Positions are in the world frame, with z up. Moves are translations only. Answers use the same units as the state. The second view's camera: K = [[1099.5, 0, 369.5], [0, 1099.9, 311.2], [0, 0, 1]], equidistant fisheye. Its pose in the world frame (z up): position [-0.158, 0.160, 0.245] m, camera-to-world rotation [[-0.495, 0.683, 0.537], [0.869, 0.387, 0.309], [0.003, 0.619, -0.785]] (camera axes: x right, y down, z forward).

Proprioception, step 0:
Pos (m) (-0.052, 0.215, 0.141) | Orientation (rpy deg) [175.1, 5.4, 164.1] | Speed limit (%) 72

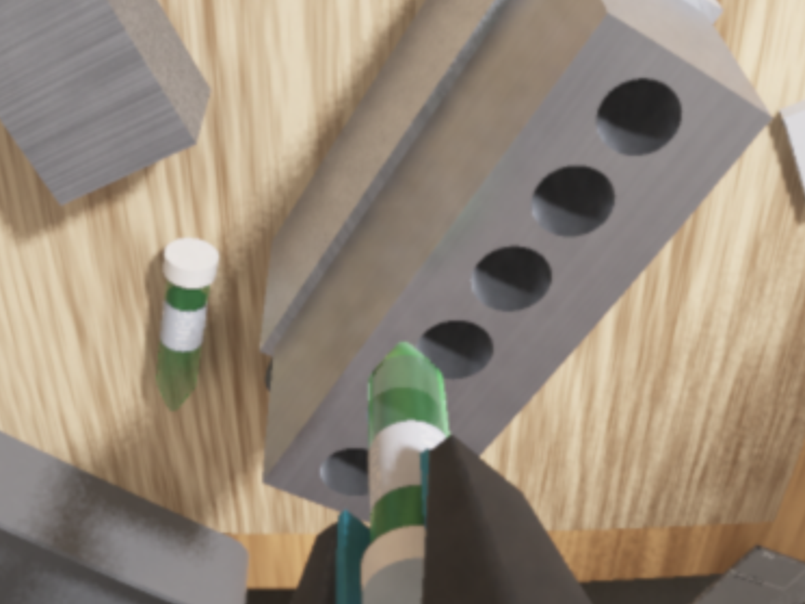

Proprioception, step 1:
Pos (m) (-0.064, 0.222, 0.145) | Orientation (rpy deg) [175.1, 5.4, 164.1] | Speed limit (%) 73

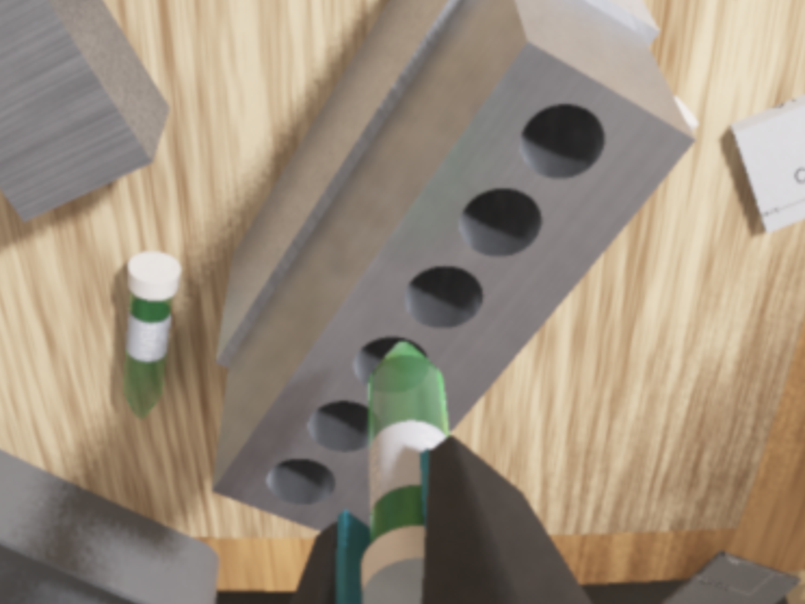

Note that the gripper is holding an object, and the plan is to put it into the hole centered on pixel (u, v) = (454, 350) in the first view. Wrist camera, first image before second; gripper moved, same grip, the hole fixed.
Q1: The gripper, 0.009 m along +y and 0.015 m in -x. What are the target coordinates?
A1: (-0.079, 0.231, 0.145)

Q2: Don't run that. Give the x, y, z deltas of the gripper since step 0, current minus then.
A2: (-0.012, 0.007, 0.004)
